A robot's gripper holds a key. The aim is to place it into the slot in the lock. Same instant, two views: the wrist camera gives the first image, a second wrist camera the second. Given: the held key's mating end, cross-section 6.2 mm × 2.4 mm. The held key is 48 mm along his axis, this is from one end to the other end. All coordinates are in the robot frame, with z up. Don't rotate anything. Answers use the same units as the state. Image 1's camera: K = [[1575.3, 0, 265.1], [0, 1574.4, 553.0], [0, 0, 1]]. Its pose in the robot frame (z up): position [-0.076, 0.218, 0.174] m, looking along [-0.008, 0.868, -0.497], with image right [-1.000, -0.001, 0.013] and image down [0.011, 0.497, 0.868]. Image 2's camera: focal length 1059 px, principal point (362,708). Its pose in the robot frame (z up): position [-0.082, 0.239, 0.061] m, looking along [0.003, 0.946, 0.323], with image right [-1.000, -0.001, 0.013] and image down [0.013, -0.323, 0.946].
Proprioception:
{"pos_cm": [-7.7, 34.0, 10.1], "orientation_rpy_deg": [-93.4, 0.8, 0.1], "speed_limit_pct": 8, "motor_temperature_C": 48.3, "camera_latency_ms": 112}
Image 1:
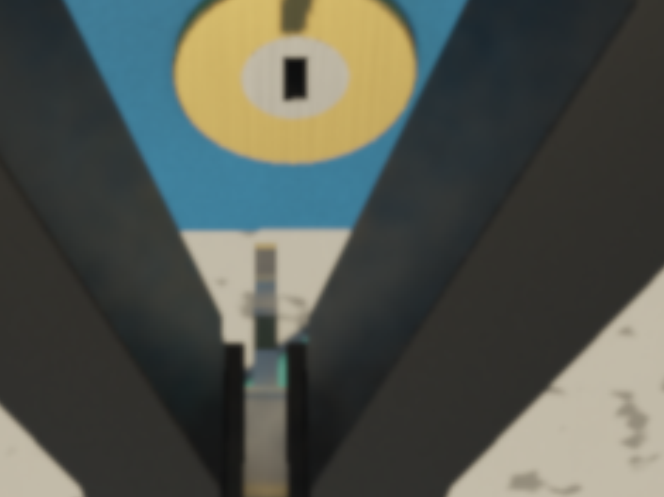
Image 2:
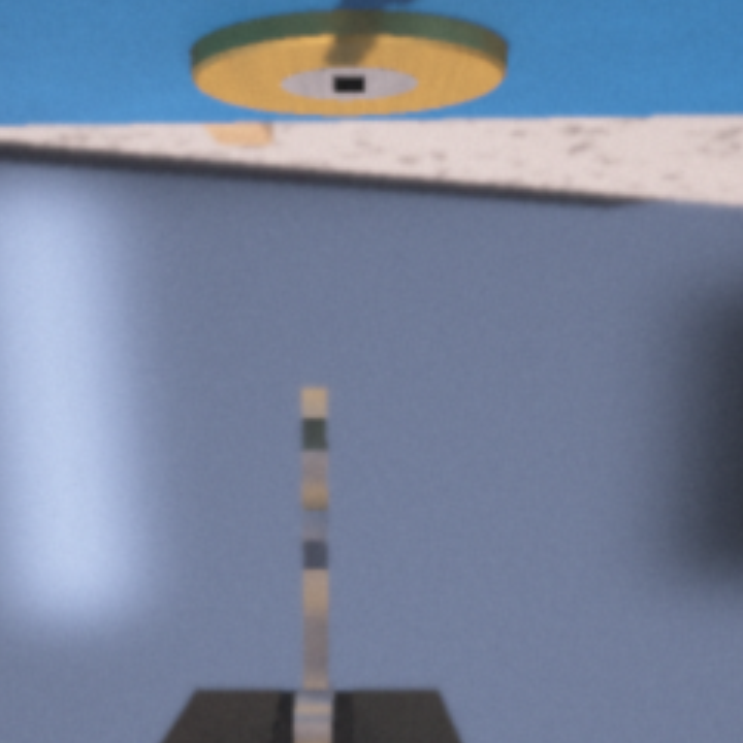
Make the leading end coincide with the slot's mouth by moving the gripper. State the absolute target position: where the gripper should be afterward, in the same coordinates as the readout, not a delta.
[-8.1, 34.1, 7.5]
